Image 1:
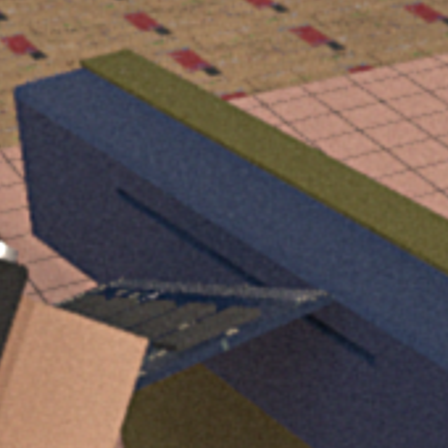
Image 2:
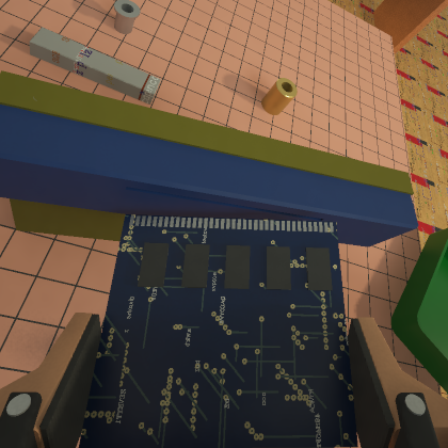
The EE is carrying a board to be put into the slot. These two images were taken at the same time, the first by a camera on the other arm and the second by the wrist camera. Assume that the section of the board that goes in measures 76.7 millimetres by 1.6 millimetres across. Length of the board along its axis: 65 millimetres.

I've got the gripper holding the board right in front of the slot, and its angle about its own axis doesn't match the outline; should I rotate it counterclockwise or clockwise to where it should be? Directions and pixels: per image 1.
Rotate it 22° clockwise.
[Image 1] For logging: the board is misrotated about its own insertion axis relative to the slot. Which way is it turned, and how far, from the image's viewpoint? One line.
counterclockwise 22 degrees
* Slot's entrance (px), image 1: [232, 268]
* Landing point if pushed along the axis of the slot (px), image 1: [234, 280]
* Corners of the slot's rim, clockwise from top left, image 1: [119, 187], [370, 353], [371, 366], [120, 198]
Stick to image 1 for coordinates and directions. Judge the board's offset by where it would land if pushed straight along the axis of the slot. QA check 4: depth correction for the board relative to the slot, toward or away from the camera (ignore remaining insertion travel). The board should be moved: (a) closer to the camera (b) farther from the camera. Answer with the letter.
a
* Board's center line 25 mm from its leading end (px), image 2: [229, 292]
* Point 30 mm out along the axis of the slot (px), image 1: [69, 326]
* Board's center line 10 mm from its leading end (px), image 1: [160, 310]
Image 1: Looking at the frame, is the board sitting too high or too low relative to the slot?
Too low
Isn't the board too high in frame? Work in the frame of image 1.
No
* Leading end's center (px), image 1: [213, 288]
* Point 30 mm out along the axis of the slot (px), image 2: [233, 293]
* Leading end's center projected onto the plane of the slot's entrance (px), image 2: [233, 208]
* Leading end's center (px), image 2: [232, 218]
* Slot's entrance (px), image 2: [235, 205]
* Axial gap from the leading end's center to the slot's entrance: 4.1 mm
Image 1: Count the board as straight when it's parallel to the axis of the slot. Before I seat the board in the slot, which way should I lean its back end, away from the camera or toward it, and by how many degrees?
Toward the camera, by 2 degrees.
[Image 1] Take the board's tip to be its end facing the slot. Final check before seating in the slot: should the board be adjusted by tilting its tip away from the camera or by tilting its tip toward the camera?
It should be adjusted by tilting its tip 2° away from the camera.
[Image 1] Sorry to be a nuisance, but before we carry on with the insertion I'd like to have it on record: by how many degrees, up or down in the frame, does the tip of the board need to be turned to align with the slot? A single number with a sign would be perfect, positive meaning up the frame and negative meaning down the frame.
-3°
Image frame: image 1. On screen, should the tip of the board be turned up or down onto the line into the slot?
down
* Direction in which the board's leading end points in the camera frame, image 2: [0.01, -0.87, 0.50]
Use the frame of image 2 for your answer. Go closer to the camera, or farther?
Closer.
